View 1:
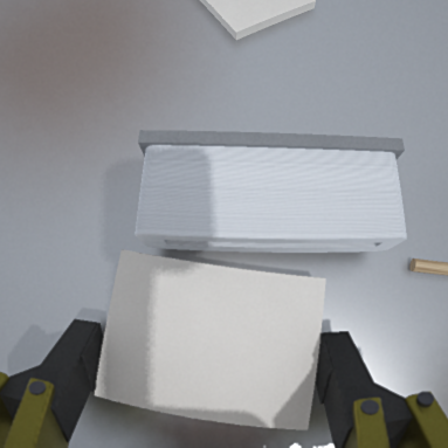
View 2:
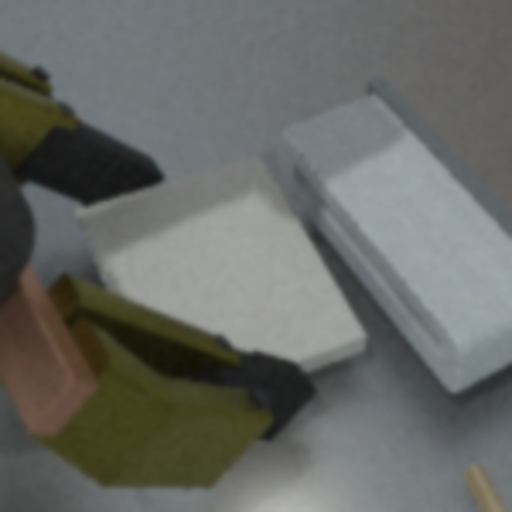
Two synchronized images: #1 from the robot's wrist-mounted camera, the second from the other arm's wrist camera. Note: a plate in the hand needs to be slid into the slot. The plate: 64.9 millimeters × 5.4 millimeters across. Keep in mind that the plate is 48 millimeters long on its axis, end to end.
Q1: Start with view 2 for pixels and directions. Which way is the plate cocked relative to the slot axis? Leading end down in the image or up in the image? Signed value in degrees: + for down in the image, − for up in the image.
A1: 5
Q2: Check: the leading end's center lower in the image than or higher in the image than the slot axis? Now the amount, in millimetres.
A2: higher, 7 mm
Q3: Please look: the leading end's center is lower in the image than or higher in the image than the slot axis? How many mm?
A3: higher, 7 mm
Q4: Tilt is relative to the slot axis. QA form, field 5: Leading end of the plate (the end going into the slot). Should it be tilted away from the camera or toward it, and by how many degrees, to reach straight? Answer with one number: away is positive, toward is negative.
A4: 4°
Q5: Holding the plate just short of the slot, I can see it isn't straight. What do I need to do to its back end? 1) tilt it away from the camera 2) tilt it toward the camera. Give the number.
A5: 2
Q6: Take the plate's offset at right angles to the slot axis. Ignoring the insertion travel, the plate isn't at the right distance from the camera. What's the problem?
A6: It's too far from the camera.
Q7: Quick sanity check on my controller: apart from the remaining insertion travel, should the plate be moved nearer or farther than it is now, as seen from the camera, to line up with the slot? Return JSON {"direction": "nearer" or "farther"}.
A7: {"direction": "nearer"}
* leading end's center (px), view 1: (222, 267)
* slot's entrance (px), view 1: (275, 245)
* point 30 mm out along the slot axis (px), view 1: (275, 347)
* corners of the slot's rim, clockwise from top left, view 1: (163, 239), (383, 242), (376, 246), (166, 244)
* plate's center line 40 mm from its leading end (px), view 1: (203, 392)
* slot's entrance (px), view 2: (362, 254)
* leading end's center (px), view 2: (309, 245)
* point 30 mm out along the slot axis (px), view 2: (248, 307)
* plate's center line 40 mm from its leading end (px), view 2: (151, 300)
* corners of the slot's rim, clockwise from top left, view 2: (293, 161), (441, 343), (440, 358), (293, 178)
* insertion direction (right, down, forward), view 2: [0.82, -0.38, 0.43]
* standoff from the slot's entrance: 5 mm
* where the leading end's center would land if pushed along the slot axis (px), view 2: (328, 237)
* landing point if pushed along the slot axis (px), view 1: (222, 250)
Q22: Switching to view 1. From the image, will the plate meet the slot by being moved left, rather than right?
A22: No
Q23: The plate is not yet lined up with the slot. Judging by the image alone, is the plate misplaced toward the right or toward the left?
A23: Toward the left
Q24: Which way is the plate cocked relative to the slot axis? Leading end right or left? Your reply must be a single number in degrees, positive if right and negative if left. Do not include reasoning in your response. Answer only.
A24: 6
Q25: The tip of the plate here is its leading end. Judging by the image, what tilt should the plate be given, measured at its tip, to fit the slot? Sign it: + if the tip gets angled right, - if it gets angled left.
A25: -6°
